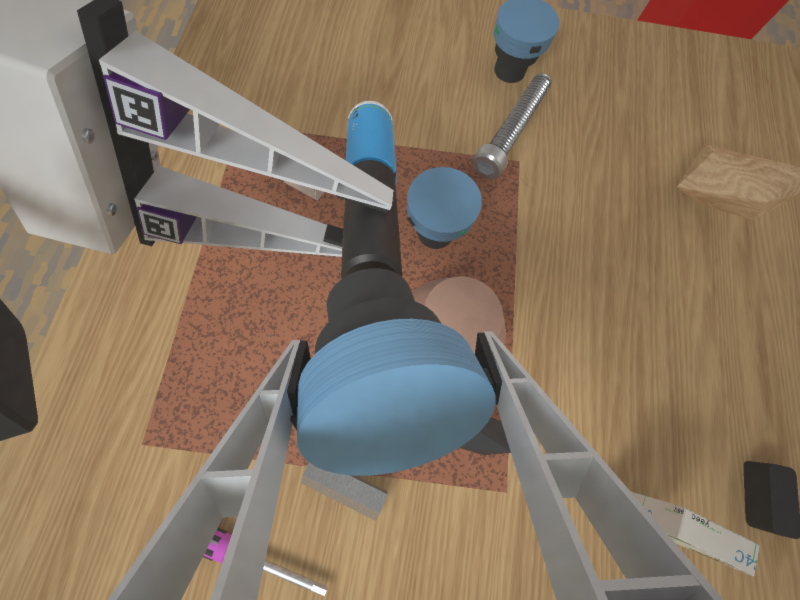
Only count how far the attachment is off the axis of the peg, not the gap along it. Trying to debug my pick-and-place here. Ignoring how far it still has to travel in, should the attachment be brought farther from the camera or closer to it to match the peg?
Farther
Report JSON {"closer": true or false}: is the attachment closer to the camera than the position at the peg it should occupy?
{"closer": true}
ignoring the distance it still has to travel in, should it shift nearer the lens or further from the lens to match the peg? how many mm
further from the lens, 2.2 mm
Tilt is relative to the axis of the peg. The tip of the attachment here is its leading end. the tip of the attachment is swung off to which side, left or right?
left
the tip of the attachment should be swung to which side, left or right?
right
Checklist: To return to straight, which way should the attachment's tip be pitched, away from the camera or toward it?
The tip should be pitched 10° toward the camera.
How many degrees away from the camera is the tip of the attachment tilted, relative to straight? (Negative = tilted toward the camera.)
10°
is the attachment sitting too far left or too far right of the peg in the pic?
too far left
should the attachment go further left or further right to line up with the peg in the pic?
further right
